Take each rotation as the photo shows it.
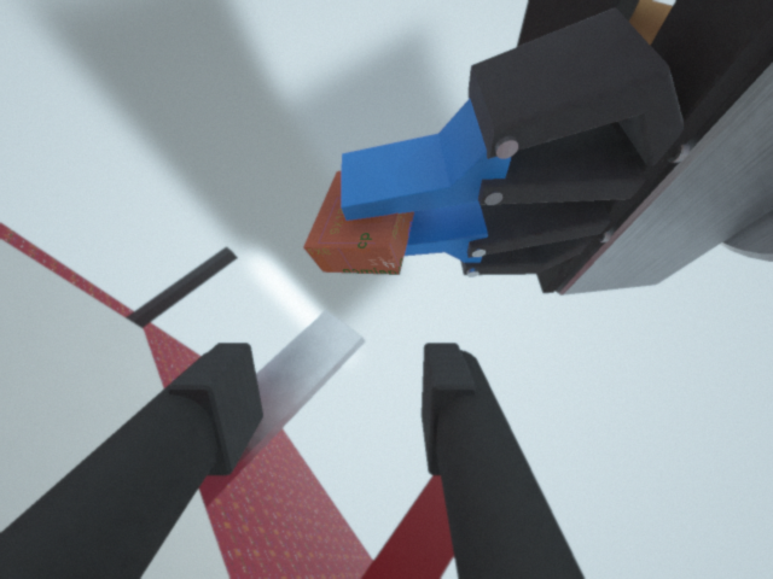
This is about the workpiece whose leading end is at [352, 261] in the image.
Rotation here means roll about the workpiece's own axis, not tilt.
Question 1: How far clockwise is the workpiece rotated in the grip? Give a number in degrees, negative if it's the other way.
-9
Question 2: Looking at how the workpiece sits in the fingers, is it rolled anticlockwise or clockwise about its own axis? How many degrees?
9° anticlockwise
